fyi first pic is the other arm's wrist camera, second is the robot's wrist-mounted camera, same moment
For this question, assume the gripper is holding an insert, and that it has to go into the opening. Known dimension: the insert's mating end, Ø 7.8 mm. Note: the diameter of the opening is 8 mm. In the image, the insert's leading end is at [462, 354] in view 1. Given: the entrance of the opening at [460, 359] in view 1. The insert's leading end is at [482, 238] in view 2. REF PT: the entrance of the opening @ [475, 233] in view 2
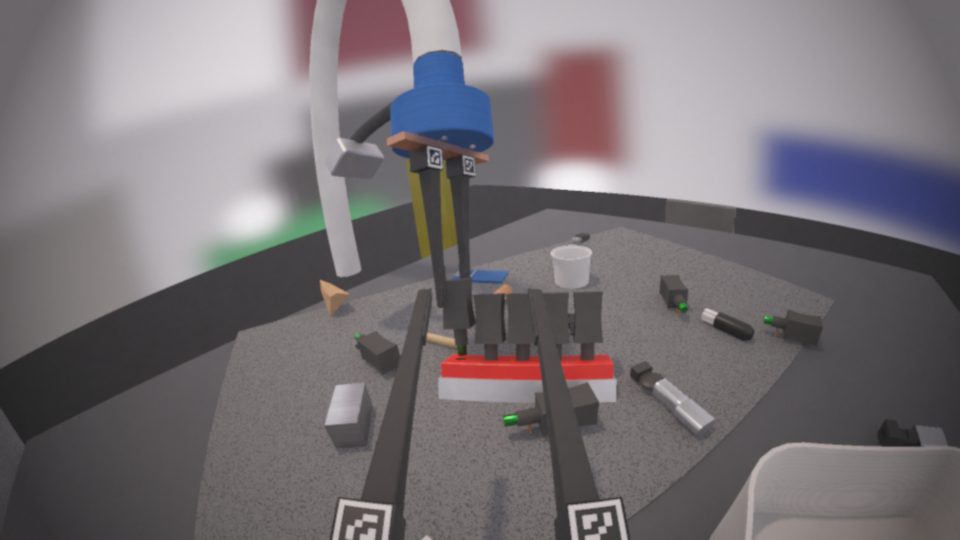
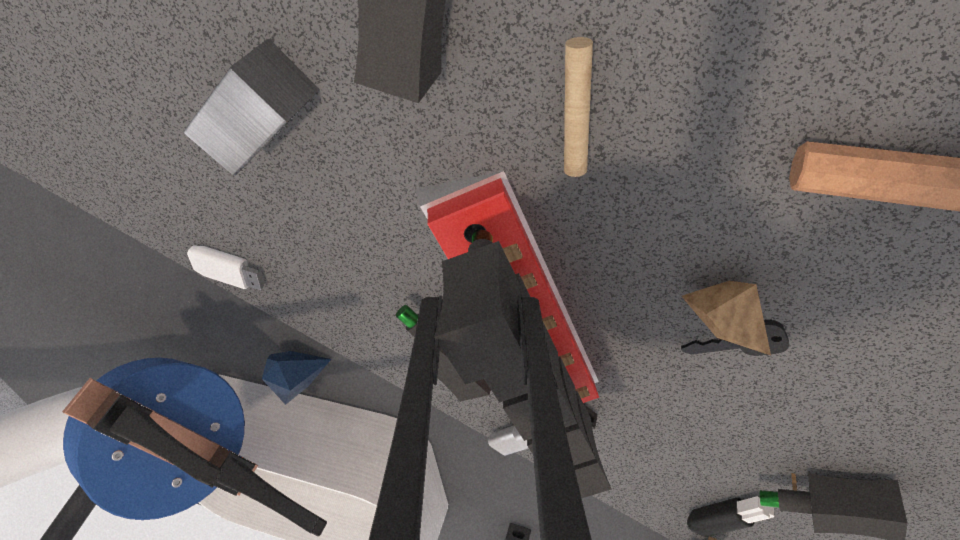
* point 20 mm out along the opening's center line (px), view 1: [459, 334]
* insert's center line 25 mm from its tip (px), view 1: [459, 323]
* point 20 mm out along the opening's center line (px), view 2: [479, 265]
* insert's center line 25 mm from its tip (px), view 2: [482, 278]
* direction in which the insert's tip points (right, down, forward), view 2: [0.00, -0.59, 0.81]
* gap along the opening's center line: 3.1 mm
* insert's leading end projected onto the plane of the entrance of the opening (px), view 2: [481, 233]
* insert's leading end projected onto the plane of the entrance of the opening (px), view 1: [462, 358]
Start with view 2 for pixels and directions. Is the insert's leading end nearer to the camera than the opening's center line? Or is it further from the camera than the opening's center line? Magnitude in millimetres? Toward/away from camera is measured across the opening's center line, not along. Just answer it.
further, 0.4 mm
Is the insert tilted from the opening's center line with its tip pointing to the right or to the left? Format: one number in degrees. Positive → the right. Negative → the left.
+4.5
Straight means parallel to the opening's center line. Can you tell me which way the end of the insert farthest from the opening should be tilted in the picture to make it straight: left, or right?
Right
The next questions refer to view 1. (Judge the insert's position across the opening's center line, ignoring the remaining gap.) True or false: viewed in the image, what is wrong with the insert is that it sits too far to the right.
True
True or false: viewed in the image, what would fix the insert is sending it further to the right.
False
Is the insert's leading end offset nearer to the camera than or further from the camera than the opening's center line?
further
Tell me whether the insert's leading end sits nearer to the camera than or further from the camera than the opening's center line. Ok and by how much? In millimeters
further, 1.8 mm
